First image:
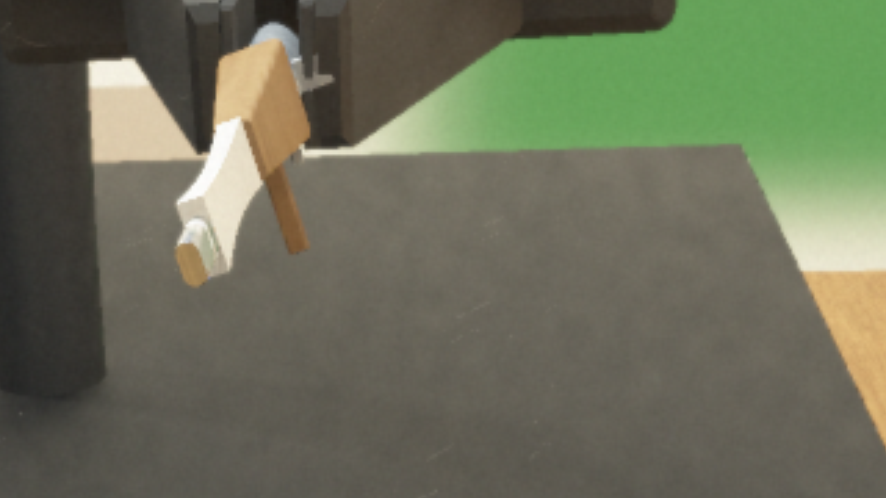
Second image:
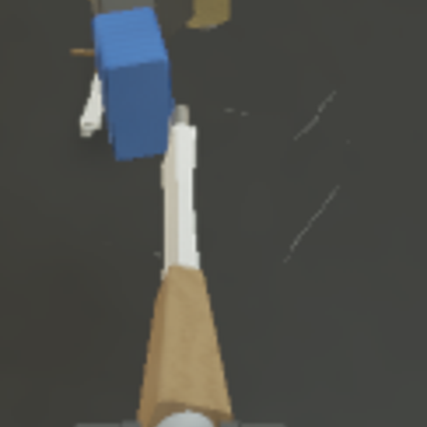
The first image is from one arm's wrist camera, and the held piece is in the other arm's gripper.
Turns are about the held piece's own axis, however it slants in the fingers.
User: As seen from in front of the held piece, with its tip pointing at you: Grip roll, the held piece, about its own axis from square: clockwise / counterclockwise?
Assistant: Counterclockwise
